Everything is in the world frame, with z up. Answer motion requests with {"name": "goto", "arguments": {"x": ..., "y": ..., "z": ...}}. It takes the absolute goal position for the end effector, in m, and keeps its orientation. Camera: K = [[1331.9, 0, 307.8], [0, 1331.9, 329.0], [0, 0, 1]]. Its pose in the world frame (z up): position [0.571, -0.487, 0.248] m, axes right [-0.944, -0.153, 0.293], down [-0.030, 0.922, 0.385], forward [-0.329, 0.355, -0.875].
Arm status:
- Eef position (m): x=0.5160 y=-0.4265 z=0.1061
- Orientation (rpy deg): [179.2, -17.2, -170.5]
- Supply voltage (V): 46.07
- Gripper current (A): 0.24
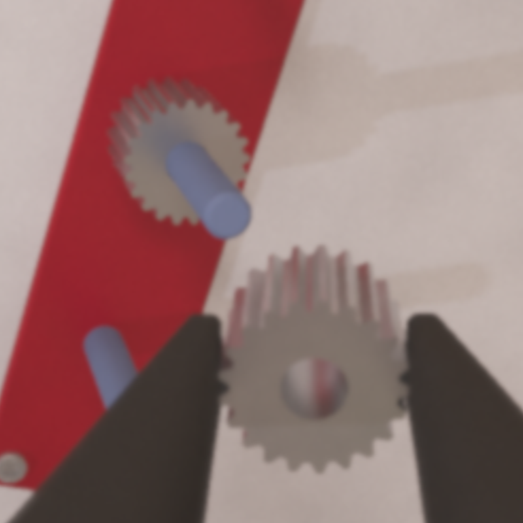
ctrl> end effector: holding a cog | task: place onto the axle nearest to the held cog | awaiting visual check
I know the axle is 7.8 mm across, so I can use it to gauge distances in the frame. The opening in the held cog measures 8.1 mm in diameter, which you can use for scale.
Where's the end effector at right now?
x=0.5160 y=-0.4265 z=0.1061
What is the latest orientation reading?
[179.2, -17.2, -170.5]
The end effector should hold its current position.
{"name": "goto", "arguments": {"x": 0.5160, "y": -0.4265, "z": 0.1061}}
